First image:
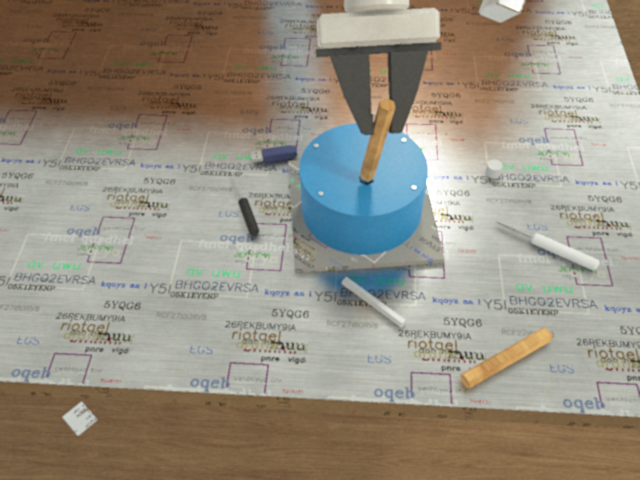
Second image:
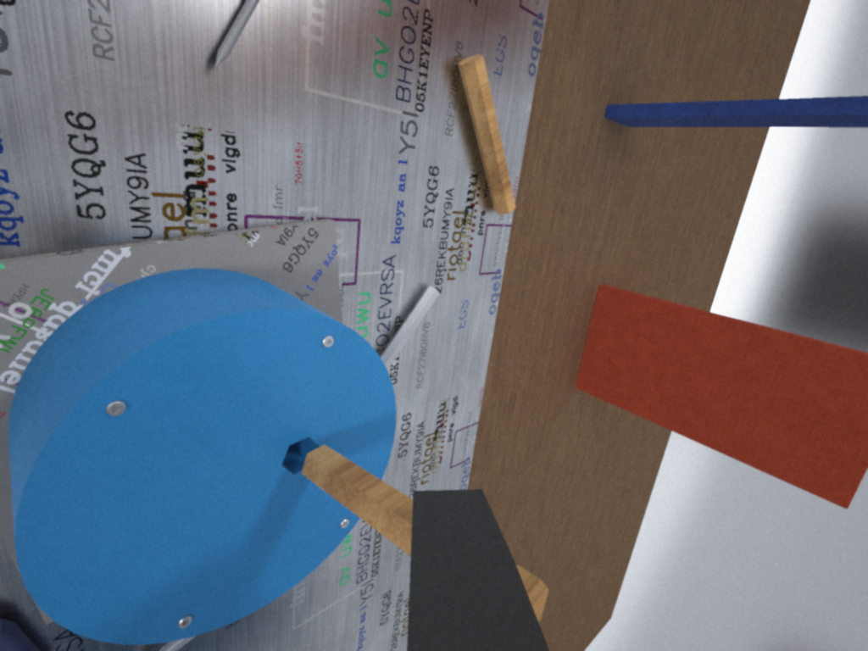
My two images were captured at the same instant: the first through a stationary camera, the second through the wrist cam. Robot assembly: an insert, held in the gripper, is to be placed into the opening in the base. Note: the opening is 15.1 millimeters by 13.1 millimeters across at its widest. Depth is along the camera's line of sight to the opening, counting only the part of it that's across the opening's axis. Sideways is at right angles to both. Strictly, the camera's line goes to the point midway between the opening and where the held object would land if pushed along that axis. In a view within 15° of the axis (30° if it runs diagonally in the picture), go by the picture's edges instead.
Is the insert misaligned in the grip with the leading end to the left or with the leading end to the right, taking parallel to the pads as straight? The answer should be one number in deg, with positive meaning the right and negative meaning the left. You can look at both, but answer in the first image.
-8

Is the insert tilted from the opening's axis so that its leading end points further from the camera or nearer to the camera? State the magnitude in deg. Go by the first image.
further, 2°

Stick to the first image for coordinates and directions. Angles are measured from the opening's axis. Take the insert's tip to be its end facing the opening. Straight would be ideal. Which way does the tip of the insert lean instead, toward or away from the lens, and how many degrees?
Away from the lens, 2°

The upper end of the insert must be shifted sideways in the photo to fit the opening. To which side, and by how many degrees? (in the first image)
Left, 9°

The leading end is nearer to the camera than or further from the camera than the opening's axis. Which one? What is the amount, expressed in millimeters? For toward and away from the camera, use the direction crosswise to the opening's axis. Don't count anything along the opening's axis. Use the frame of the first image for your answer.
nearer, 2.8 mm

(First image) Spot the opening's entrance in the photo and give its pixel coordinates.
(366, 179)

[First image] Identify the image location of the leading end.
(366, 175)

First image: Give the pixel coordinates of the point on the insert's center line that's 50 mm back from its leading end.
(377, 137)

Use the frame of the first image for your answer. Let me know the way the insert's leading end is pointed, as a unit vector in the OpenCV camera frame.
[-0.13, 0.56, 0.81]

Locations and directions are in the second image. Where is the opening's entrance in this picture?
(301, 455)

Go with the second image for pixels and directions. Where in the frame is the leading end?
(318, 463)

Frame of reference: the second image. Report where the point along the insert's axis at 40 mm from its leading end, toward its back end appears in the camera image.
(391, 513)

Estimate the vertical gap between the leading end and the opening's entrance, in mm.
7.6 mm

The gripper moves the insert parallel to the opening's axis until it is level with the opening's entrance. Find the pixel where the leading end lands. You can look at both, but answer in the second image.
(308, 452)

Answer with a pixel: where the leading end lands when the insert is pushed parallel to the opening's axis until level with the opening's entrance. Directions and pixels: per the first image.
(366, 181)

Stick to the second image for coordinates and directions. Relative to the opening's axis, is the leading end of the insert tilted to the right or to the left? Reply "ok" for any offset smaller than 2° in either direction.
left

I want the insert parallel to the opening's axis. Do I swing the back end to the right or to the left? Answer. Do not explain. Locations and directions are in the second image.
left
